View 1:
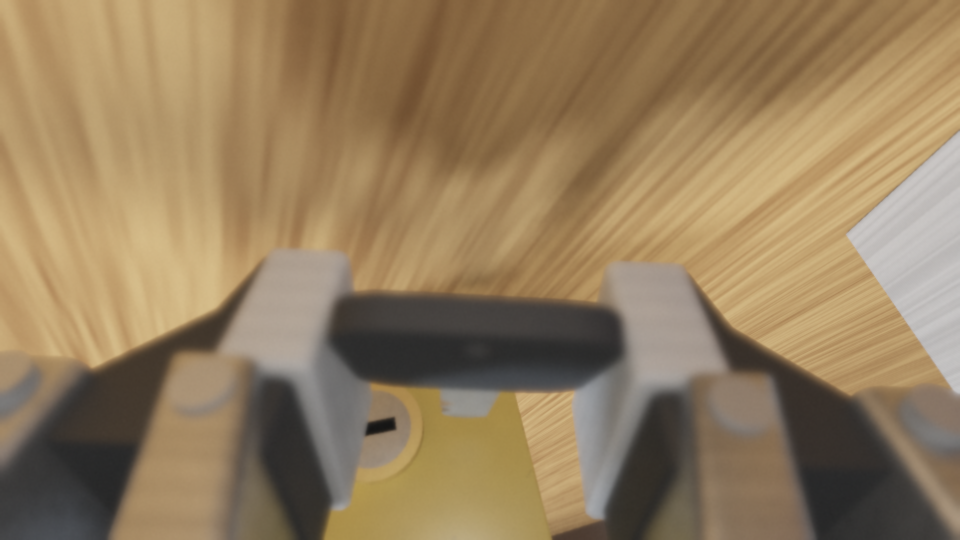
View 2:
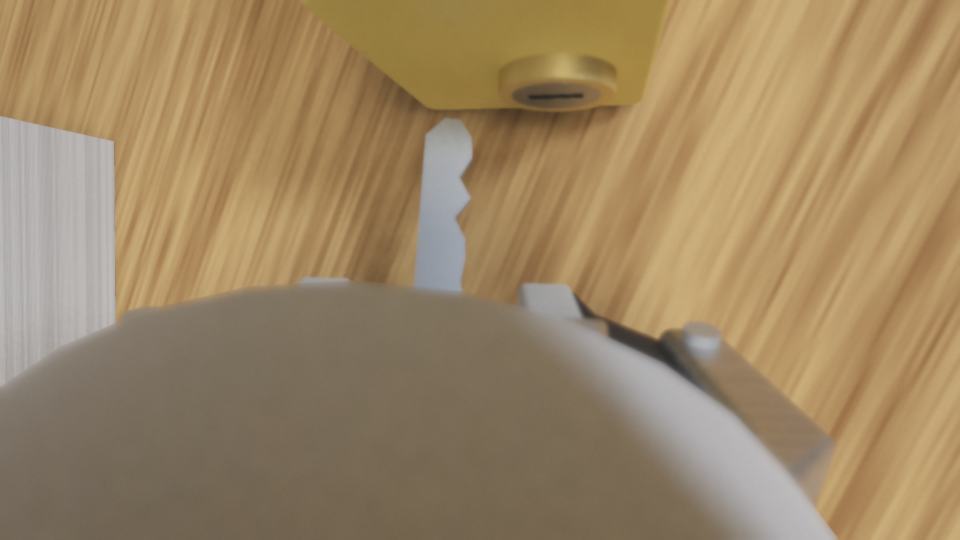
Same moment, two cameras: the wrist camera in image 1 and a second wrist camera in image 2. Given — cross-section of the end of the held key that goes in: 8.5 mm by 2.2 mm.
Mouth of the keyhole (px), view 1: [372, 428]
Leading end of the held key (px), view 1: [462, 411]
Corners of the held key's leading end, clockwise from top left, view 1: [455, 404], [469, 405], [468, 417], [455, 416]
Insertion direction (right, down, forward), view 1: [-0.03, 0.51, 0.86]
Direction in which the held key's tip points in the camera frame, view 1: [-0.06, 0.38, 0.92]
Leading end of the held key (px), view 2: [452, 121]
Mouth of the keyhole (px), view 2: [555, 96]
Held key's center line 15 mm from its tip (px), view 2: [446, 208]
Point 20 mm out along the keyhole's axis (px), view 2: [550, 219]
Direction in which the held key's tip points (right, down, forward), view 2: [0.07, -0.99, 0.10]
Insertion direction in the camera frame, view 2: [0.04, -1.00, -0.05]
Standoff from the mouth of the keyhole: 4 mm
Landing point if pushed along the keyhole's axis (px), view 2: [453, 97]
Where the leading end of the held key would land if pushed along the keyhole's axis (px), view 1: [462, 416]

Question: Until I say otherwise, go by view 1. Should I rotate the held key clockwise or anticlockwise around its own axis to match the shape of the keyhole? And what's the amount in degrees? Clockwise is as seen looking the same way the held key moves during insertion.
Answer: Anticlockwise, 14 degrees

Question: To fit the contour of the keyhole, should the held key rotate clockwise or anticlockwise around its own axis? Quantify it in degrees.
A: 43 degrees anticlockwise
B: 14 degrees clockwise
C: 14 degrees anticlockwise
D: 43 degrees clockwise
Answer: C

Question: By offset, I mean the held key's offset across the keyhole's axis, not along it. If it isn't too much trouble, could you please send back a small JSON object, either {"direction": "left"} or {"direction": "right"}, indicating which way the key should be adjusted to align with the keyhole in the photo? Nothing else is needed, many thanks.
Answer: {"direction": "left"}

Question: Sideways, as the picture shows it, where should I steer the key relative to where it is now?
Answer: Further left

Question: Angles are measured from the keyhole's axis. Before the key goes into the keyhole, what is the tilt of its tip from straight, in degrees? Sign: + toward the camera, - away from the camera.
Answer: -9°
